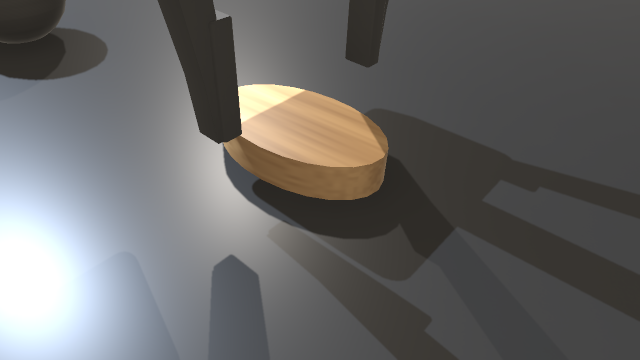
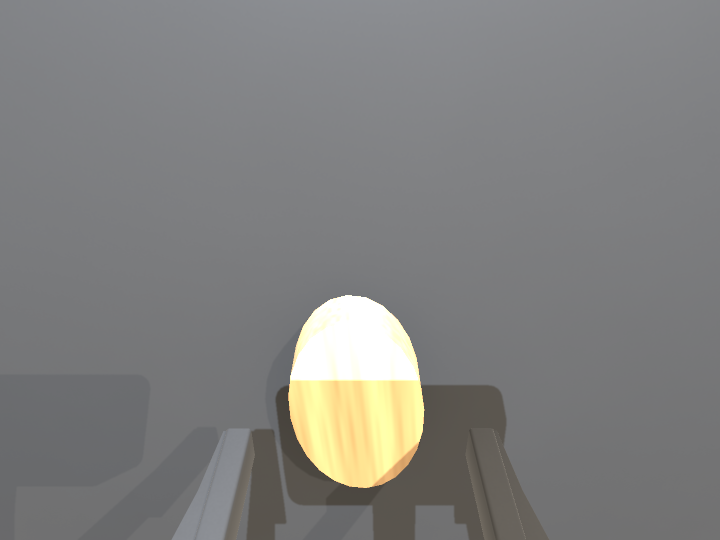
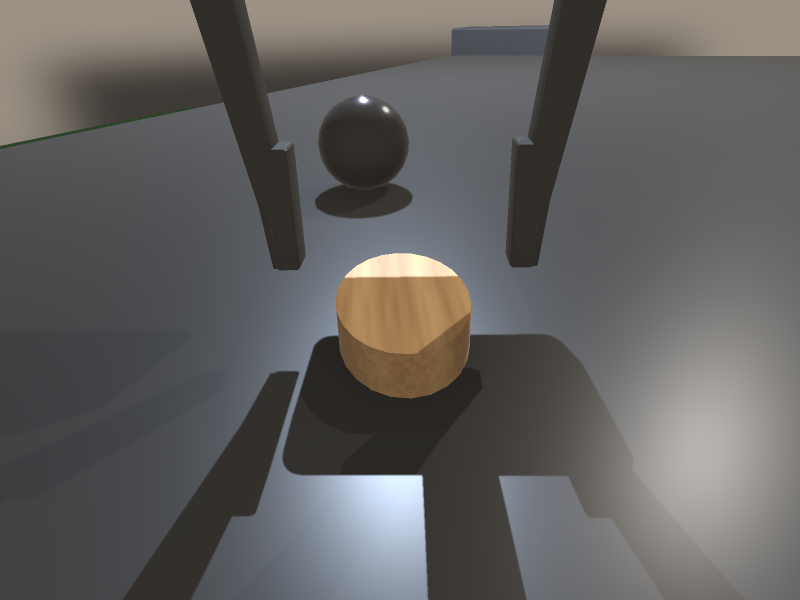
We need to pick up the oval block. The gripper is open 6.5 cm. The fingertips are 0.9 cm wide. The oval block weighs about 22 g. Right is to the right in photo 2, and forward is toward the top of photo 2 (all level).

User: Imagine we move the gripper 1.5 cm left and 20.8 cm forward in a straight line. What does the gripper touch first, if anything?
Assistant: The ball
